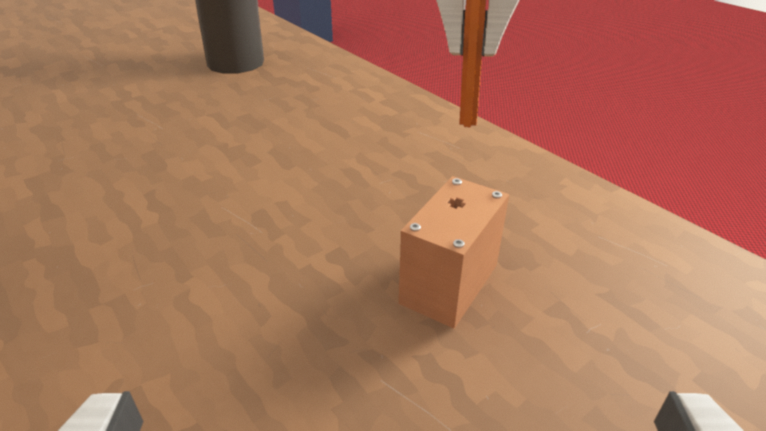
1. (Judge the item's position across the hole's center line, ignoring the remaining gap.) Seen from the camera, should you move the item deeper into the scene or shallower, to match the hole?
Shallower
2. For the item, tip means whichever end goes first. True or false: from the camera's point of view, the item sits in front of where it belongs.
False
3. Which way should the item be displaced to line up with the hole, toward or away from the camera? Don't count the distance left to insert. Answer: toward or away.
toward
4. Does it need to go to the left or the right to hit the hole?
left
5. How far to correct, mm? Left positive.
1.6 mm
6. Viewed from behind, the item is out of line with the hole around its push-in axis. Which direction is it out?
Counterclockwise
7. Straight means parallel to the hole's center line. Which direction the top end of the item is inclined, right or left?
It is inclined to the left.
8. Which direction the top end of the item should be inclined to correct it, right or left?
It should be inclined to the right.
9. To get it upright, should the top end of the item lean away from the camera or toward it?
toward
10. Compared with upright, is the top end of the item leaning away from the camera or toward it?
away
